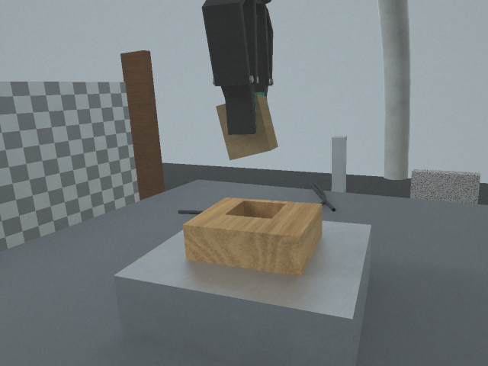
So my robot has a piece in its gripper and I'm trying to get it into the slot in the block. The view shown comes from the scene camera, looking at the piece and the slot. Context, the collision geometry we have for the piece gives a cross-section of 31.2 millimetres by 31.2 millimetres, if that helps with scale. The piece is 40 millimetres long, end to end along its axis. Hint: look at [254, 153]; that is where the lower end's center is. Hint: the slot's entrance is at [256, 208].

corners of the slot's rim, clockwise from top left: [224, 214], [243, 200], [286, 203], [271, 218]
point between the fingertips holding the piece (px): [249, 130]
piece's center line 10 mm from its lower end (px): [251, 140]
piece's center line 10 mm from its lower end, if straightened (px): [254, 140]
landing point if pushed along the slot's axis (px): [257, 209]

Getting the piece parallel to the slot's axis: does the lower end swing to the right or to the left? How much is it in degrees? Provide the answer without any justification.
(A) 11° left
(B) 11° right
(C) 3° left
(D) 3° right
A

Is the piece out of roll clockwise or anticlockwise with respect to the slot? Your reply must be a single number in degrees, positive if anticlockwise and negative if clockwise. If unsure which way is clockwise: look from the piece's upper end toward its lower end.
8

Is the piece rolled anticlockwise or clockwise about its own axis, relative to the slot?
anticlockwise

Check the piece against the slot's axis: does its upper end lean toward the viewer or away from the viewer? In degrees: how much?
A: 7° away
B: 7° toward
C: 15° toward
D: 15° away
A

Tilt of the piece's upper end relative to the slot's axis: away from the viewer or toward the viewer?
away

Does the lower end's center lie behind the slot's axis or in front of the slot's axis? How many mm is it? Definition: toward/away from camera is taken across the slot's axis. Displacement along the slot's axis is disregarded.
Unclear from this view: somewhere between 8.0 mm in front and 3.0 mm behind. A closer look or another angle would help.
